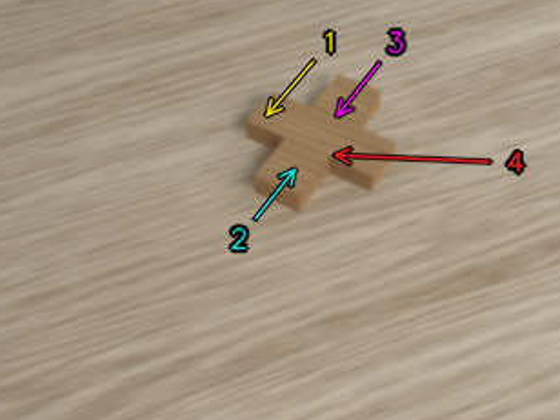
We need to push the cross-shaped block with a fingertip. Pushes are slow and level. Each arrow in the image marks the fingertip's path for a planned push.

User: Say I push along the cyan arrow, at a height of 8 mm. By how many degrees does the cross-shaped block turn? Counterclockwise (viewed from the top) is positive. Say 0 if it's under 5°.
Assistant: 0
